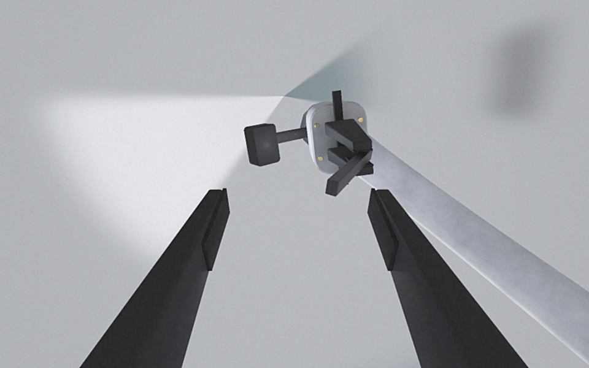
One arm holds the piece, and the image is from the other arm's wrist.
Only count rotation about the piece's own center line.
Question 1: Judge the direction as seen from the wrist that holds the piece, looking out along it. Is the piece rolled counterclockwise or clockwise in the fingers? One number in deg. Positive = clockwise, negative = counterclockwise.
-15
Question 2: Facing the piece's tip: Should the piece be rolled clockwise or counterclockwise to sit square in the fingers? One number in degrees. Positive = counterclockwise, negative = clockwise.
15
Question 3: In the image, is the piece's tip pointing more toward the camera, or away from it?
toward
